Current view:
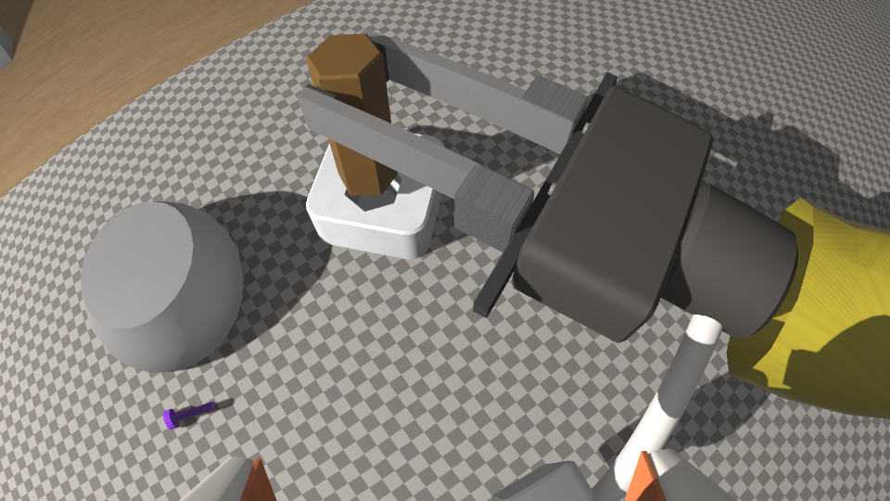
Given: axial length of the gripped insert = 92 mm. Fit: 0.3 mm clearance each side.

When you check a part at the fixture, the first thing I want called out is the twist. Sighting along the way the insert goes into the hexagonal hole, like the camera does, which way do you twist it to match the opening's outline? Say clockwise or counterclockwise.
counterclockwise
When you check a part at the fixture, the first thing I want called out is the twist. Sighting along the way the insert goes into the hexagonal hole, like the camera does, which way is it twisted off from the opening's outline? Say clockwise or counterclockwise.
clockwise
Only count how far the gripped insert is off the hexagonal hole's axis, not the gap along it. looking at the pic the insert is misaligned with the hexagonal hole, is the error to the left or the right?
to the left
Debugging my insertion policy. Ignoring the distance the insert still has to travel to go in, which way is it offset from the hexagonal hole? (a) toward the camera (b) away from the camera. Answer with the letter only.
b
